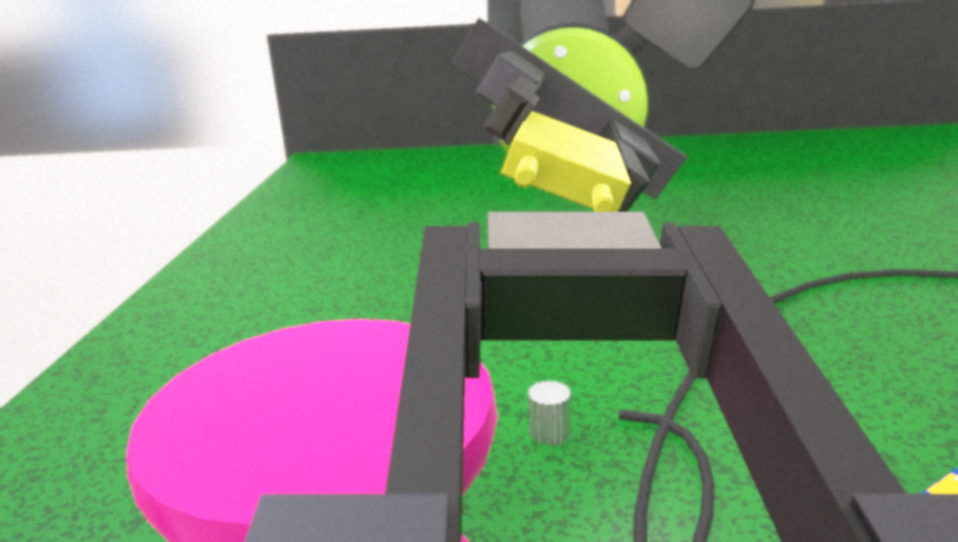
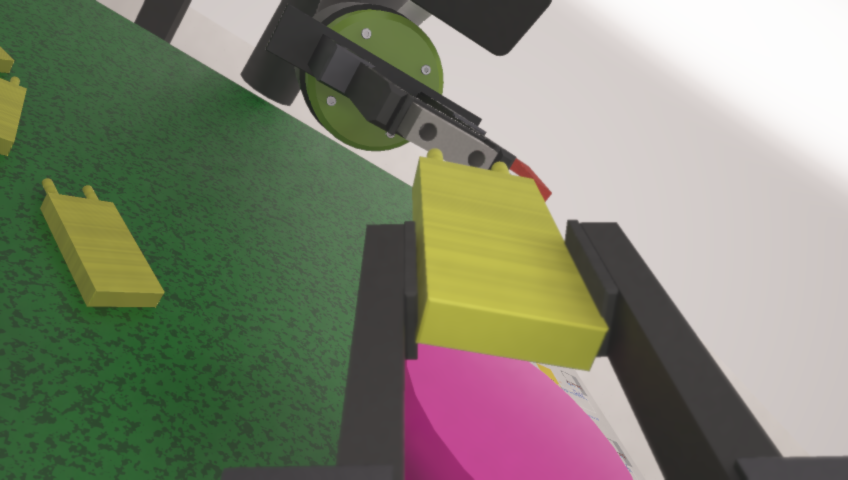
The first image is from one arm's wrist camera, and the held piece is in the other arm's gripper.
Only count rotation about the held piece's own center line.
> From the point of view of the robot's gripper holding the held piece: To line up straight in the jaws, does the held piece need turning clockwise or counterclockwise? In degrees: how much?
Counterclockwise, 12.5 deg

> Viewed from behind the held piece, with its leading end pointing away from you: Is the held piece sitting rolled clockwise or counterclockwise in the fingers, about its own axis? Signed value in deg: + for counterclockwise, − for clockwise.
-12.5

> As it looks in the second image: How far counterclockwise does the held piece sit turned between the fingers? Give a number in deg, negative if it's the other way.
-12.5

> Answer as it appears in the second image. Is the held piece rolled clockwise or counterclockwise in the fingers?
Clockwise
